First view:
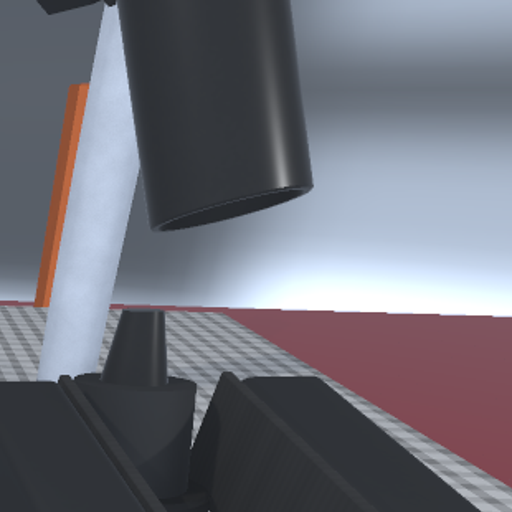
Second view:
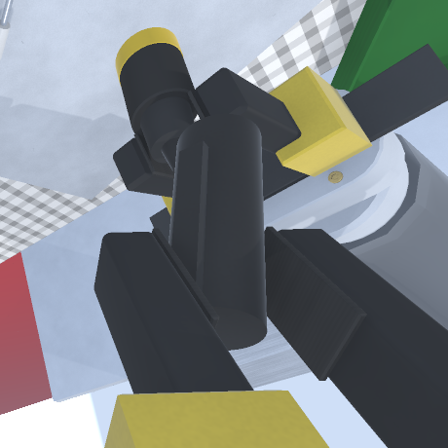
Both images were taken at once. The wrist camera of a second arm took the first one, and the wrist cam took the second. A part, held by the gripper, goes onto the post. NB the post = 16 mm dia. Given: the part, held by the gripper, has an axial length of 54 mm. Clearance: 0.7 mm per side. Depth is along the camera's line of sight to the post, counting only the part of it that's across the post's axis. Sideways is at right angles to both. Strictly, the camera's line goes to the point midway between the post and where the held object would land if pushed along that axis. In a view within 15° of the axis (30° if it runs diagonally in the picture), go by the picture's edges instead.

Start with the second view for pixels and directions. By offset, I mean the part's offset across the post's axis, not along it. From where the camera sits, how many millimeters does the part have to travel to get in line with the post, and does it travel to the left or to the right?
10.5 mm, to the left
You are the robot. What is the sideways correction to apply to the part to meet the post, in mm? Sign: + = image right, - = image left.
-10.5 mm
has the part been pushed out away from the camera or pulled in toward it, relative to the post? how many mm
pulled in toward the camera, 18.6 mm
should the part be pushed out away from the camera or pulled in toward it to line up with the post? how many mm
pushed out away from the camera, 18.6 mm
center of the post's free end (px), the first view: (143, 309)
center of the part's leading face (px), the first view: (227, 211)
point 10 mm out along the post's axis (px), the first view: (154, 225)
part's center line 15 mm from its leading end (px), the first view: (212, 99)
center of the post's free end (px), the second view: (181, 168)
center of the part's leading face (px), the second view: (217, 143)
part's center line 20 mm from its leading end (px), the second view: (215, 203)
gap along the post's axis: 11.7 mm
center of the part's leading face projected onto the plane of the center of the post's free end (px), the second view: (205, 112)
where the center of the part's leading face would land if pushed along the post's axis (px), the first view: (213, 299)
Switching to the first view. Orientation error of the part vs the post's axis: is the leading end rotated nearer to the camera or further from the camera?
nearer
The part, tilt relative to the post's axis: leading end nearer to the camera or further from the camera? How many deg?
7° nearer
